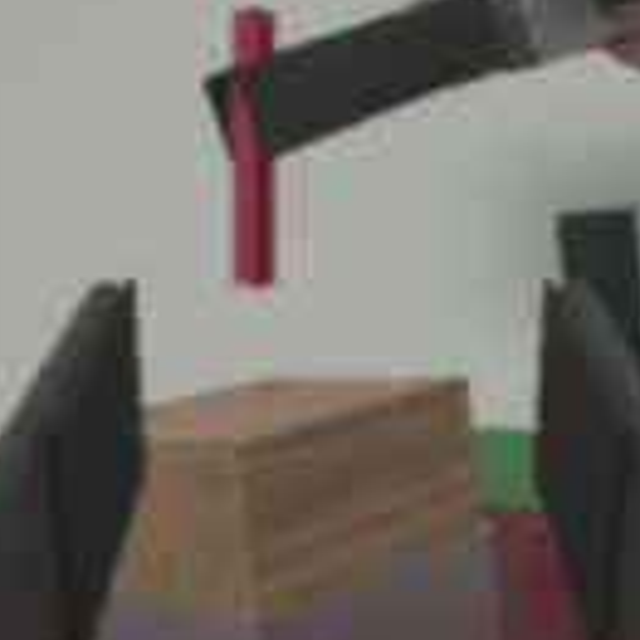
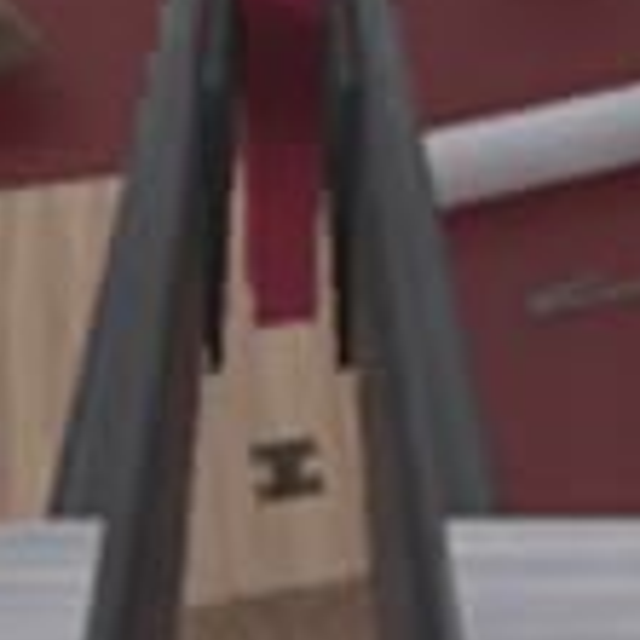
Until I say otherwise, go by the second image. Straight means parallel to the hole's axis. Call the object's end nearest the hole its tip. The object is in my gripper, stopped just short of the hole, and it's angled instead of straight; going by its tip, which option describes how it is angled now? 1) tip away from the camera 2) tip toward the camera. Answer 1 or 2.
1

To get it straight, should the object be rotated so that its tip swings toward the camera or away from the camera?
Toward the camera

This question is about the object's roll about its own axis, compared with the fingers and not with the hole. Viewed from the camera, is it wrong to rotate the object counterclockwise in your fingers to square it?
Yes

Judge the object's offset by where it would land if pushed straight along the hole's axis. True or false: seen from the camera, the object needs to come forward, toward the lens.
True
